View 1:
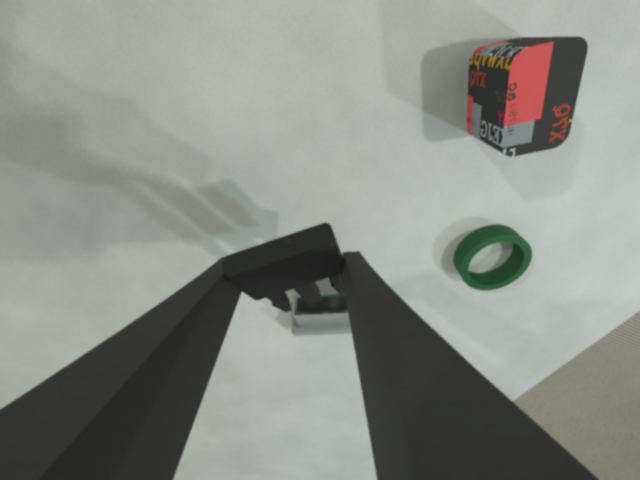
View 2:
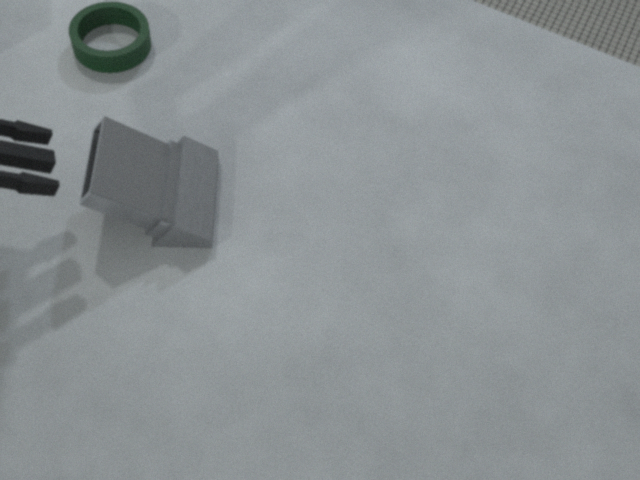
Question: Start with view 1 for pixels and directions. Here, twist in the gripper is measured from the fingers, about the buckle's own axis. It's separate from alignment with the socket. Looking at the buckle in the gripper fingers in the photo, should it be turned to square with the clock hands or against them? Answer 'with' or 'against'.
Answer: with
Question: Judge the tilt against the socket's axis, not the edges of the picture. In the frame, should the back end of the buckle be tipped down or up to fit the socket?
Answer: down
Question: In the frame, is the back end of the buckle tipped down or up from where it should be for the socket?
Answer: up
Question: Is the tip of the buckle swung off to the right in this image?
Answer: Yes.
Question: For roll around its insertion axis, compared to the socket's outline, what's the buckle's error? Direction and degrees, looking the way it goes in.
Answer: Counterclockwise 13°
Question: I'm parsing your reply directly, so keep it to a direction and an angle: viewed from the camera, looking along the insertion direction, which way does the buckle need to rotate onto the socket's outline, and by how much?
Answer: clockwise 13°
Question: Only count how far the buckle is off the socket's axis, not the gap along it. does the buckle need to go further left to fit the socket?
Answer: no
